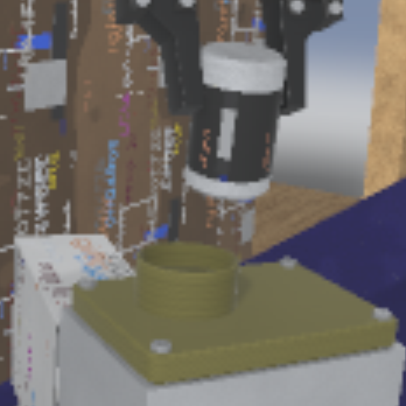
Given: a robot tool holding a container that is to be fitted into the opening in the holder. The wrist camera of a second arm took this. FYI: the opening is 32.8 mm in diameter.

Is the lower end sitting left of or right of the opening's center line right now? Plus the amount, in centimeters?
right, 1.14 cm
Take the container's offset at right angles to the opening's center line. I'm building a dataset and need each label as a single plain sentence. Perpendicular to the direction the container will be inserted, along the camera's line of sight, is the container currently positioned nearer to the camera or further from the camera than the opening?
It is positioned further from the camera.
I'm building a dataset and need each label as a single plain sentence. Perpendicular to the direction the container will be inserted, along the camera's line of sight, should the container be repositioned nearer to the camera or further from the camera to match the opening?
It should be repositioned nearer to the camera.
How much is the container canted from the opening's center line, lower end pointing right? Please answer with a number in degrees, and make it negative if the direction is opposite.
-3
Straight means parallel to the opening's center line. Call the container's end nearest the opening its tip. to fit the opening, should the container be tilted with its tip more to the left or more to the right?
right
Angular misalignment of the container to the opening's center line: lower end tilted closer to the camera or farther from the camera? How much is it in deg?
farther, 8°
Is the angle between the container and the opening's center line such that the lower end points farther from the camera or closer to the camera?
farther
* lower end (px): (226, 186)
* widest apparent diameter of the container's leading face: 74 px
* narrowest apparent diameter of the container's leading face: 27 px
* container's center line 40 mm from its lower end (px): (239, 75)
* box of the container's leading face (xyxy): [189, 172, 262, 200]
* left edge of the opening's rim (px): (140, 253)
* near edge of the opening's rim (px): (186, 272)
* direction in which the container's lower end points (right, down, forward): [-0.09, 0.91, 0.40]
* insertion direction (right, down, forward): [-0.05, 0.96, 0.26]
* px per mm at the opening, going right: 2.9
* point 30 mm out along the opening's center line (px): (193, 170)
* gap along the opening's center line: 2.22 cm
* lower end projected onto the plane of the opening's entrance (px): (221, 247)
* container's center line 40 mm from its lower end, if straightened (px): (233, 71)
